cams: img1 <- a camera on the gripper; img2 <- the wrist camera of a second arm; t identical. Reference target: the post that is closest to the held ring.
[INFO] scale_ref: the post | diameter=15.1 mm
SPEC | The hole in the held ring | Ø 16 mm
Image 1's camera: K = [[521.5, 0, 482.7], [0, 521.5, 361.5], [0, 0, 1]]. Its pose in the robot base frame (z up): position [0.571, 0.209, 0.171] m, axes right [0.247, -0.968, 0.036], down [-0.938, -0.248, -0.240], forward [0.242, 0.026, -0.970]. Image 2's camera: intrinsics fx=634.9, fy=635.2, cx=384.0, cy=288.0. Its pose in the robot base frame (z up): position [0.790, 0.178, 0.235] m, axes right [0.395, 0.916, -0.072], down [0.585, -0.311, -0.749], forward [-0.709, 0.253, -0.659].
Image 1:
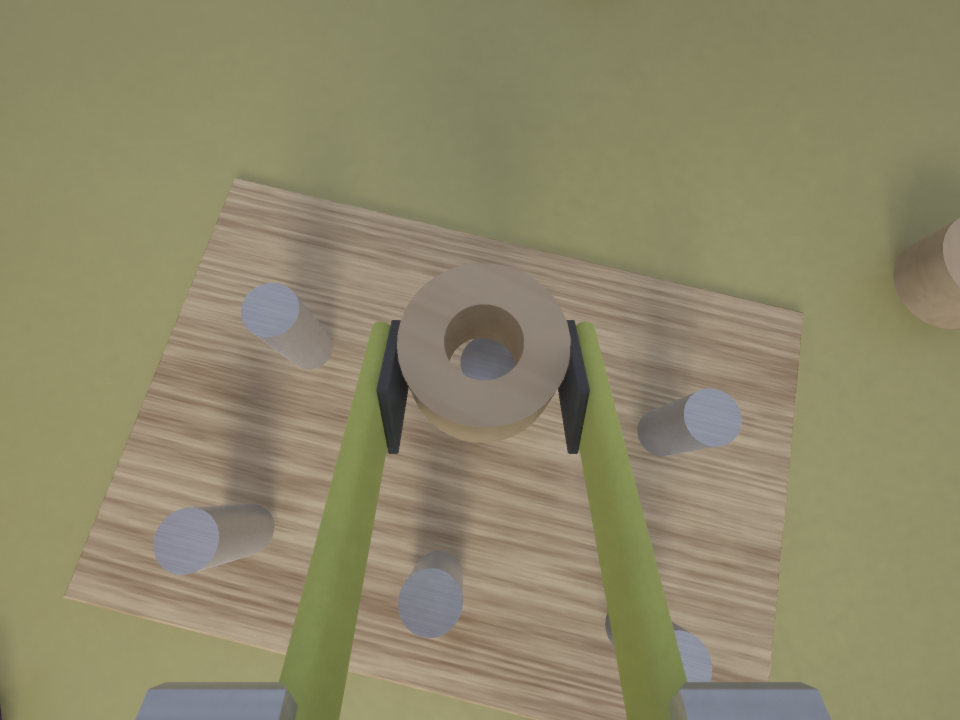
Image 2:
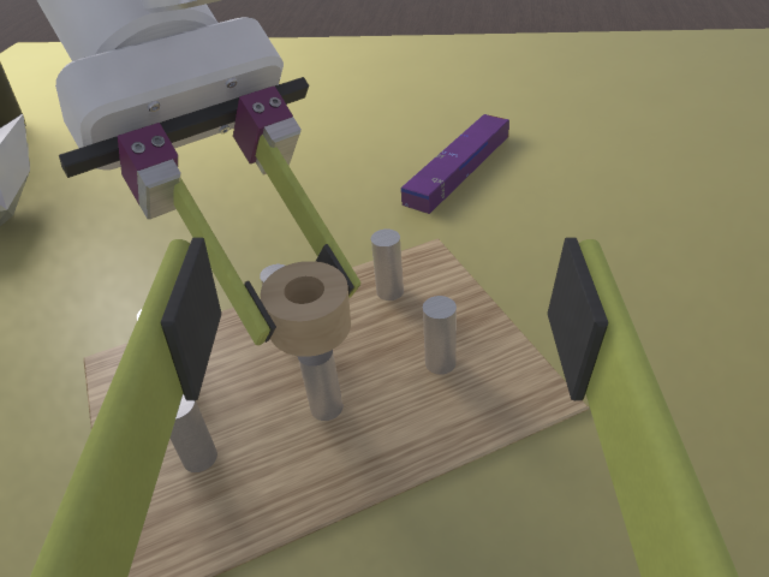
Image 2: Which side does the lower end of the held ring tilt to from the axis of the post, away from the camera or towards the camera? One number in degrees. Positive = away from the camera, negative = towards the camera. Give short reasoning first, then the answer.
Lower end at (309, 325)
20 mm back along its center line: (304, 290)
If it were straight, that would be at (302, 289)
The difference has a component of 1.4 px towards the camera
At about 1.63 px/mm, that's 1.4 / 1.63 = 0.9 mm
Its back end leans asin(0.9 / 20) = 3° that way, so its lower end points away from the camera
Answer: +3
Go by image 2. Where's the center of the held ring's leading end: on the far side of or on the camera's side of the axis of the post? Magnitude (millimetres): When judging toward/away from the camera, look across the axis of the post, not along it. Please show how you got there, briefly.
Image 2: lower end at (309, 325), post at (315, 352)
Image 1: lower end at (482, 369), post at (489, 362)
Let g be the gap along the axis, d the offset away from image 2's camera, and s the offset to the right in image 2
s ≈ 0.2 mm
In image 2 it looks 11.6 mm out along the axis: 0.7 g + 0.72 d = 11.6
In image 1 it looks -2.0 mm out along the axis: 0.24 g - 0.94 d + 0.22 s = -2.0
Solving: g = 11.4 mm, d = 5.1 mm
Answer: Far side, 5.1 mm
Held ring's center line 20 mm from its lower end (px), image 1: (484, 342)
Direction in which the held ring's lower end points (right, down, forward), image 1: [-0.02, 0.29, 0.96]
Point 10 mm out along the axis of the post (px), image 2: (311, 336)
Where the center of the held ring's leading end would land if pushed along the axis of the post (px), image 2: (313, 344)
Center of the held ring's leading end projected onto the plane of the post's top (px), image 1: (480, 379)
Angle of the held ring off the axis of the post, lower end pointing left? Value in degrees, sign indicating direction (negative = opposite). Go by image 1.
-1
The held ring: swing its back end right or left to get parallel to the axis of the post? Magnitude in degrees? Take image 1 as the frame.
Right, 1°
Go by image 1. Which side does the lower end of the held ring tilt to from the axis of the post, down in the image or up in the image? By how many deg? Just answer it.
Down, 3°
